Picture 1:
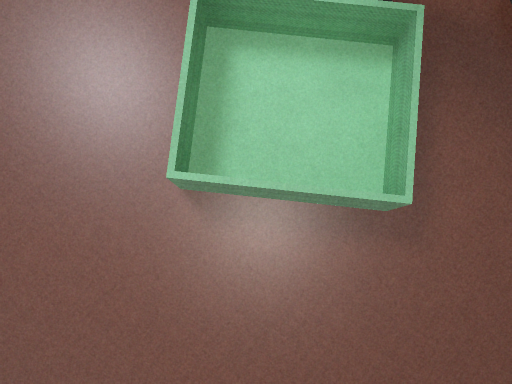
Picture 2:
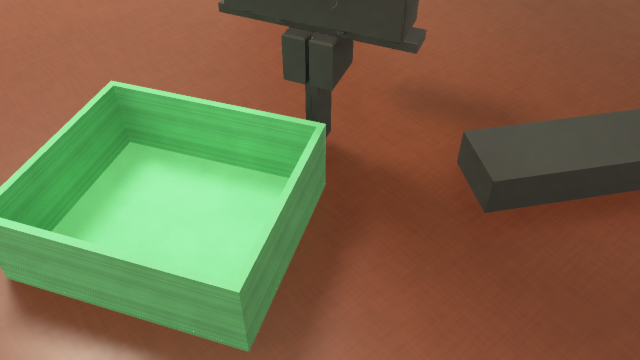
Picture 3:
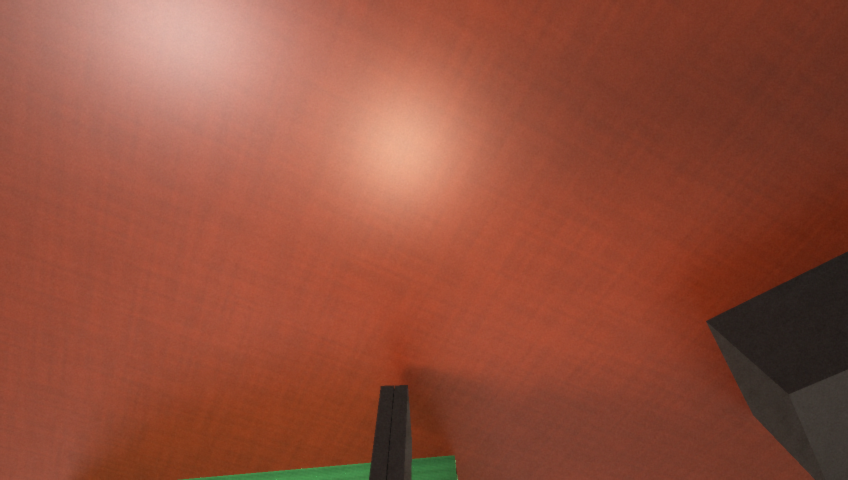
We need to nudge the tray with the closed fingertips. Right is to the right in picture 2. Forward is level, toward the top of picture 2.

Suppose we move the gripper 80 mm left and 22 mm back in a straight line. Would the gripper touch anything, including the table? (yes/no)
yes
